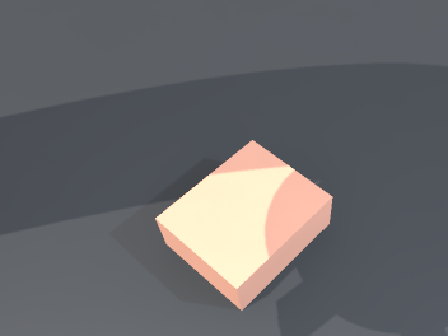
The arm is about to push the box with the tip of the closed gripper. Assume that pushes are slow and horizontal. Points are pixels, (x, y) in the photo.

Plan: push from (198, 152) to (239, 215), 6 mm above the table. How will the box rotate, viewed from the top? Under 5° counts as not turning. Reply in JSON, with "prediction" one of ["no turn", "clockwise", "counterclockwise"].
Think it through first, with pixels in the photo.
In the photo, it goes mostly down.
The center of mass is at (247, 221). Projected to the push's height, it's at (248, 227).
The push's line passes through the center of mass.
Pushing down, through the center of mass, slides it with almost no turn.
Answer: {"prediction": "no turn"}
